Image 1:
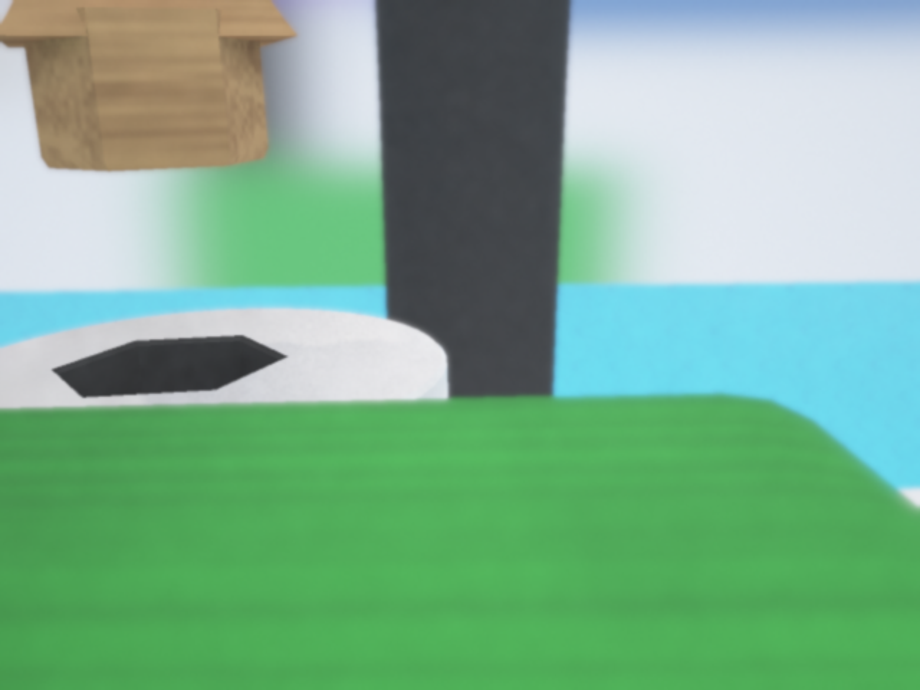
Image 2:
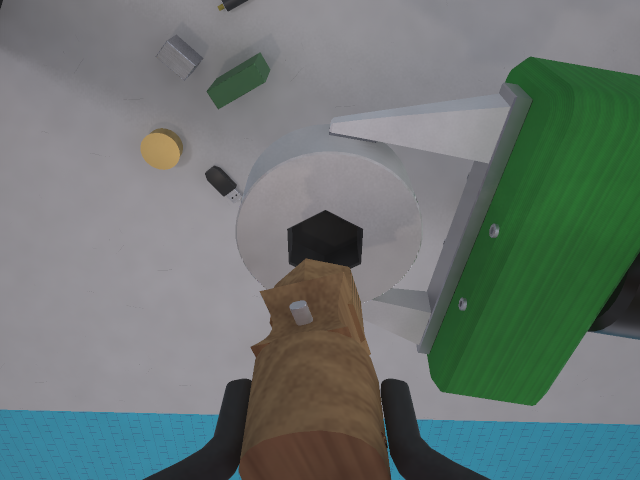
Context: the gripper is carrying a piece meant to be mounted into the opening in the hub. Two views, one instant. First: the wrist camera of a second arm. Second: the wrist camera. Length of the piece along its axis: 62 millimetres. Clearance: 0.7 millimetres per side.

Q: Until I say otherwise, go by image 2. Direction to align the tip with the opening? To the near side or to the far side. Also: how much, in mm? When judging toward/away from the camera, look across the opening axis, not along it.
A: Far side, 1 mm
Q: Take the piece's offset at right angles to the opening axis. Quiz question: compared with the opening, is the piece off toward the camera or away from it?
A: Toward it
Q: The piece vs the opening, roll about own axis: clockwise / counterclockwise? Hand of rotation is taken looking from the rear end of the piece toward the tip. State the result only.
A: Counterclockwise
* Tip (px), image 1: (160, 163)
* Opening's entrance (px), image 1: (171, 362)
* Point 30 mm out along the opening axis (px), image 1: (144, 137)
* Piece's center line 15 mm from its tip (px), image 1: (147, 43)
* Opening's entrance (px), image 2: (325, 246)
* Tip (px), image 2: (318, 291)
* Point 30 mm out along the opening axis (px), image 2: (325, 300)
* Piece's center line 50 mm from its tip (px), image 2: (317, 430)
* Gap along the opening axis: 27 mm
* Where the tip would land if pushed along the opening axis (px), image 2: (318, 244)
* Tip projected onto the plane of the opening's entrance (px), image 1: (182, 357)
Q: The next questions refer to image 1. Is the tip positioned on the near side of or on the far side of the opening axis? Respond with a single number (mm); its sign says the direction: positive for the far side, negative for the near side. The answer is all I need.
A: +2
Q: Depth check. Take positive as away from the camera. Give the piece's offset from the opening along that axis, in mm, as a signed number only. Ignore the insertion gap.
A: +2
